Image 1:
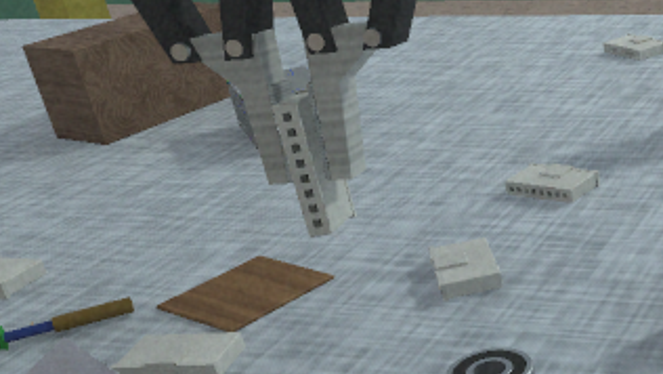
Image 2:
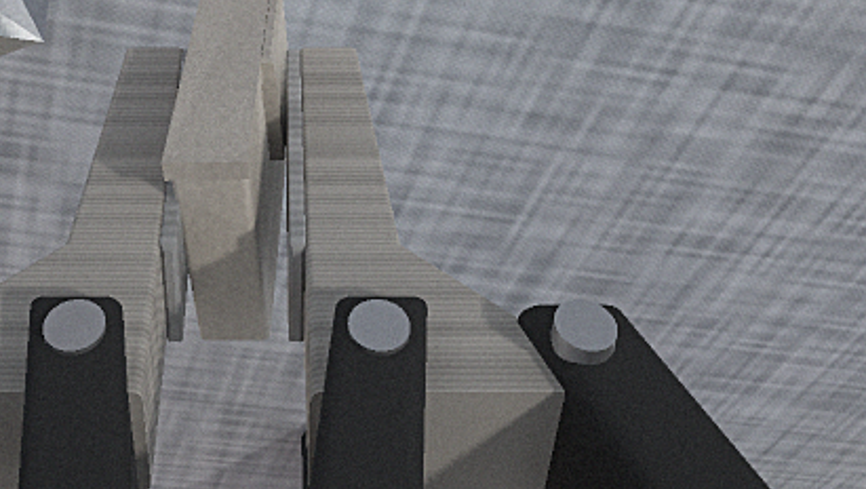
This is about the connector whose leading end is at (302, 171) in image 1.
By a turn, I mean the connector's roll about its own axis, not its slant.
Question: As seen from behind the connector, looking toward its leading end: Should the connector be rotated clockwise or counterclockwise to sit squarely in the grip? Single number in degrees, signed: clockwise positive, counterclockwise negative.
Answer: -4
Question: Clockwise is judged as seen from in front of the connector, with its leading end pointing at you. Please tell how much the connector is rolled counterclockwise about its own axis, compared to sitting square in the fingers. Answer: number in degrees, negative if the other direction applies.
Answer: +4
